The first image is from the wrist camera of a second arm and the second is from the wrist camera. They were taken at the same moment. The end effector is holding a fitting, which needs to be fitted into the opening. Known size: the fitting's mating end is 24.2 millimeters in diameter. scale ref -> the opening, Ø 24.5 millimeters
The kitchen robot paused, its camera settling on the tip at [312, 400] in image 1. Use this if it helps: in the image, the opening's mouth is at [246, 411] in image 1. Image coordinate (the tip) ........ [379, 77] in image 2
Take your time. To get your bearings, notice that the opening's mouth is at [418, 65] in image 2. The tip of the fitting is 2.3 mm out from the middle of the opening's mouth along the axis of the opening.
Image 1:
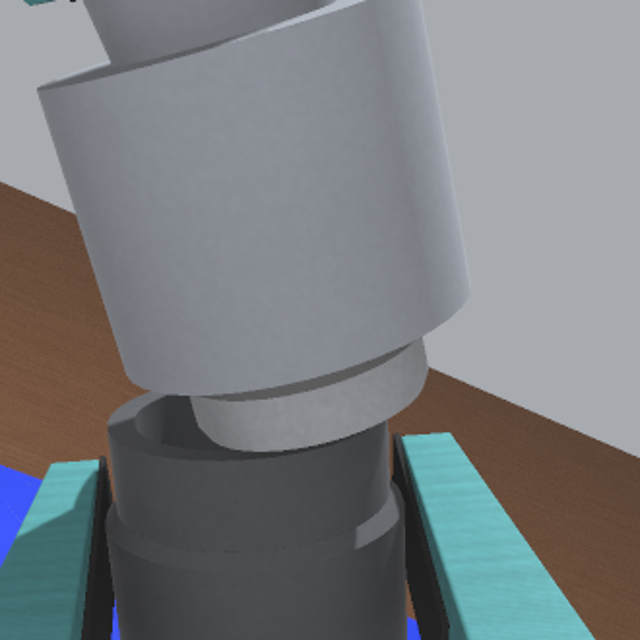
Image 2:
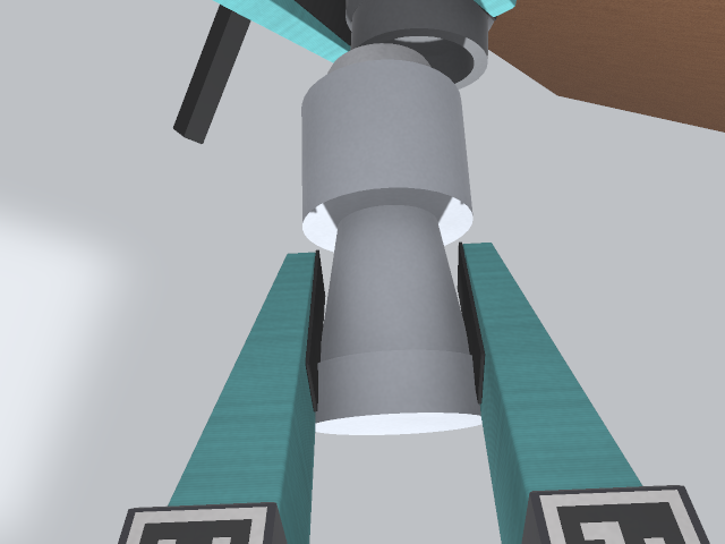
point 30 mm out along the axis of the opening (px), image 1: [223, 121]
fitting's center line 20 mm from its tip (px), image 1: [266, 210]
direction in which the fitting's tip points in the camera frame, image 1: [0.26, 0.88, 0.40]
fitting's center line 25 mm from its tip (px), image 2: [384, 177]
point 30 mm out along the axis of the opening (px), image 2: [414, 196]
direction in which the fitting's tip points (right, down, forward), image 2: [-0.04, -0.95, 0.32]
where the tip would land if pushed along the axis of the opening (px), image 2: [379, 68]
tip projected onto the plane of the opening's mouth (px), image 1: [314, 421]

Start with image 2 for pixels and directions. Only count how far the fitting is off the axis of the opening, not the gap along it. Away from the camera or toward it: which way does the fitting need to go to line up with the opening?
toward

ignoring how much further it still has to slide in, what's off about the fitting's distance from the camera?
it's too far

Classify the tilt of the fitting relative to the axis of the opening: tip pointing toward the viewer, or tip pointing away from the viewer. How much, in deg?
away, 10 deg

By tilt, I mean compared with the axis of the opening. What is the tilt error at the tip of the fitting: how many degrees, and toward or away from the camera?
10° away from the camera

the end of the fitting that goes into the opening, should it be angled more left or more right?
right

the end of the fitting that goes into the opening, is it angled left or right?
left
